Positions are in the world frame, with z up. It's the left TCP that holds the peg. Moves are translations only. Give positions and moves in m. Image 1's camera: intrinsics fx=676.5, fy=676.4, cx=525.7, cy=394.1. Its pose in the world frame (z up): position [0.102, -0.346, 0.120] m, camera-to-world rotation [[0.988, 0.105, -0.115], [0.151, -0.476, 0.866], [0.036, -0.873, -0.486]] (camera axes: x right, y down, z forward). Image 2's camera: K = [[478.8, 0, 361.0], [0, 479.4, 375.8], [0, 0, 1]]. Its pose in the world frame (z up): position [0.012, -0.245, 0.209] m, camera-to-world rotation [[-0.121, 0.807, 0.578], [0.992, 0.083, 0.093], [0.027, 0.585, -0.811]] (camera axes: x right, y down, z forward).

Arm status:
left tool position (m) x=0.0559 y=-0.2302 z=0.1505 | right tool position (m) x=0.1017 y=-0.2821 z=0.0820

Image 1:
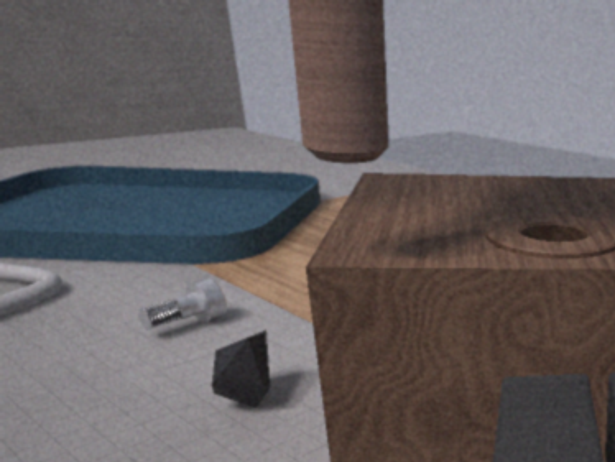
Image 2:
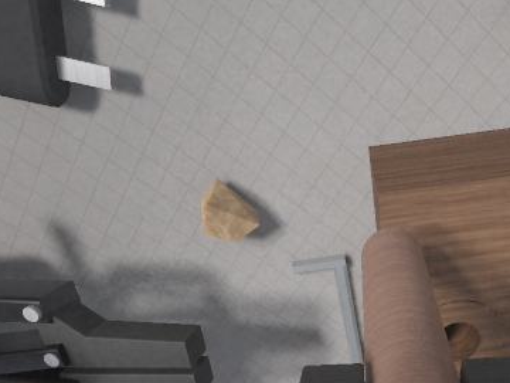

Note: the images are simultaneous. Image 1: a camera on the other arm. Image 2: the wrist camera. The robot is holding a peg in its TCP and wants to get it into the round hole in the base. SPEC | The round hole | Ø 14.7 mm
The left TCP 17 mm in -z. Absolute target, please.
x=0.0559 y=-0.2302 z=0.1335
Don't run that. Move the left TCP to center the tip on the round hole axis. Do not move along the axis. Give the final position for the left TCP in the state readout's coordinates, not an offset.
x=0.0898 y=-0.2018 z=0.1505
